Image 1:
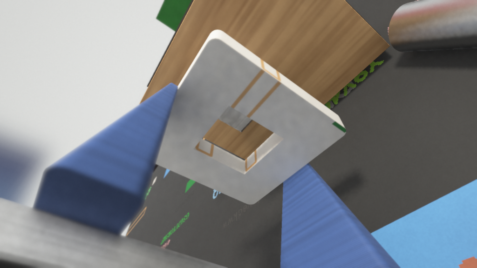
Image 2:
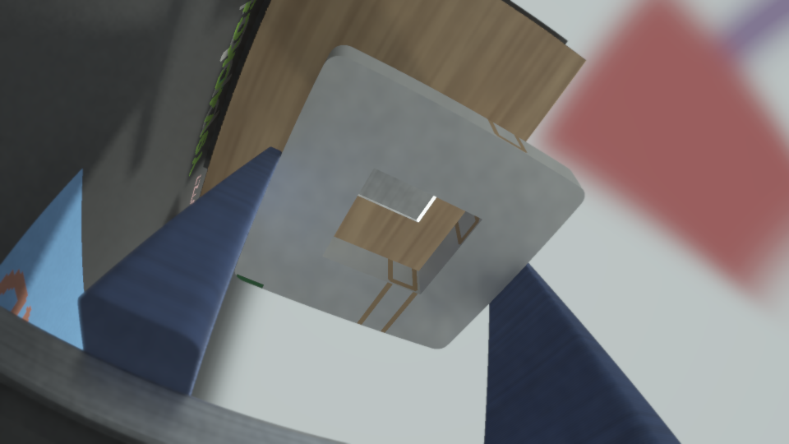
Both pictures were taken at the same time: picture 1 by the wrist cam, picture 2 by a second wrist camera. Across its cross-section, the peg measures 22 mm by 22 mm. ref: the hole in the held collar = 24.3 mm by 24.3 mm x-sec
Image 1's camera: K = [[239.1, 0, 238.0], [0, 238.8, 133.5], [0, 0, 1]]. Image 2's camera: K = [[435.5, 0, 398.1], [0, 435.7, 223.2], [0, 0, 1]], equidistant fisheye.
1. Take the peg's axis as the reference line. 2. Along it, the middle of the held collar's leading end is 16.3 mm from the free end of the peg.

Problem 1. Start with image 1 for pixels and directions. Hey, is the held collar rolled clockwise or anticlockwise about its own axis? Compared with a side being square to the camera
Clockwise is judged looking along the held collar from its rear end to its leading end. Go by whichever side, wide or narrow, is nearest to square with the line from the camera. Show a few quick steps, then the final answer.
Across its leading end, its midline runs from (173, 94) to (290, 160)
Square to the camera, that would run from (166, 128) to (309, 132)
So it's rolled about 34° clockwise
Answer: clockwise
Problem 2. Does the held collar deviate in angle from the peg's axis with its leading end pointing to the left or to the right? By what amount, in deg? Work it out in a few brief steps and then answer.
Leading end at (237, 130)
10 mm back along its center line: (237, 147)
If it were straight, that would be at (237, 147)
The difference has a component of 0.0 px to the left
At about 2.73 px/mm, that's 0.0 / 2.73 = 0.0 mm
Its rear end leans asin(0.0 / 10) = 0° that way
Answer: 0°
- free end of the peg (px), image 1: (236, 107)
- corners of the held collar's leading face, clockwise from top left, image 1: (215, 25), (342, 118), (251, 192), (143, 142)
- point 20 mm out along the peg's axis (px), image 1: (234, 136)
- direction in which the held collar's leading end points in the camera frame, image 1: [0.02, -0.63, 0.77]
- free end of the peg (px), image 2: (402, 177)
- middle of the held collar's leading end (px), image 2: (399, 215)
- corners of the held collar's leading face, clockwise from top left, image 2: (336, 39), (577, 173), (439, 328), (240, 254)
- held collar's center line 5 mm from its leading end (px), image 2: (399, 229)
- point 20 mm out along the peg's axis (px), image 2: (404, 226)
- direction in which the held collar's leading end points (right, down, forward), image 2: [-0.01, -0.60, 0.80]
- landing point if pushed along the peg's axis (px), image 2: (398, 177)
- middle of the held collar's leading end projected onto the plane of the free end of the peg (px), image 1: (238, 108)
